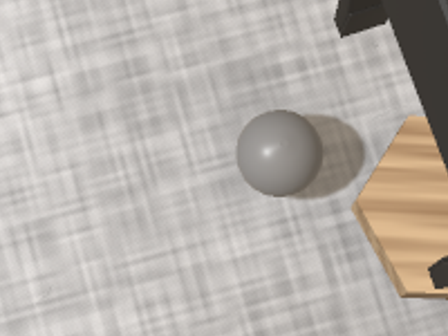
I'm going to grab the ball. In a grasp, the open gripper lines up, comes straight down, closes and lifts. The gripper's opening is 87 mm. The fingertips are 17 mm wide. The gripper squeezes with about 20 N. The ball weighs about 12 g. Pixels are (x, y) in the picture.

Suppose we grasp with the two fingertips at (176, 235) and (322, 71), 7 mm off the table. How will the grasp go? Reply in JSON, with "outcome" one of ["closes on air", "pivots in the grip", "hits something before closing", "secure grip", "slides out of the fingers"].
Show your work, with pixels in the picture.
Way in: clear.
The fingers overlap it by 26 mm from their tips.
Width at the pads: 33 mm
Once gripped, the pads press on it head-on.
Weight: about 12 g
Center of mass: (279, 153), 9 mm horizontally from the middle of where it's gripped
The pads can hold that.
Answer: {"outcome": "secure grip"}
